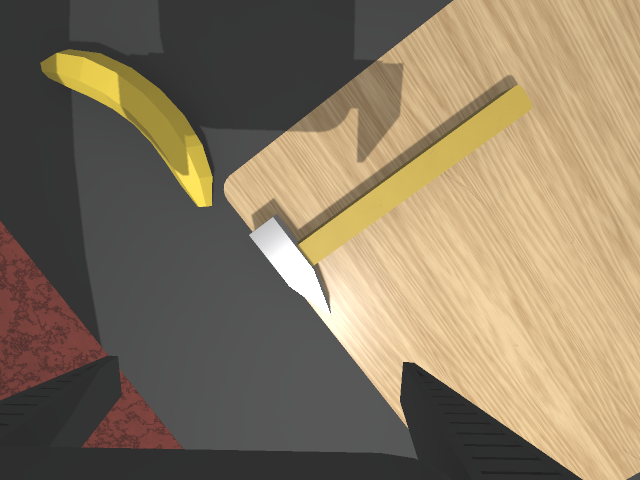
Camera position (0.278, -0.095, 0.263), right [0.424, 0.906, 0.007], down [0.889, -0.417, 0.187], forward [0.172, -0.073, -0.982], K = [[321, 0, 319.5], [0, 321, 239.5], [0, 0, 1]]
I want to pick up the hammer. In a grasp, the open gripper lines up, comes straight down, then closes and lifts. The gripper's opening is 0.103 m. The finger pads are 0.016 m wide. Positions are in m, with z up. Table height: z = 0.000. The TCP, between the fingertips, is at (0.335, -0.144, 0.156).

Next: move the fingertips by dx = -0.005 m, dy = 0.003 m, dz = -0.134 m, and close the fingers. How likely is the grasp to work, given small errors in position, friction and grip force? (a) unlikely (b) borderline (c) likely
b
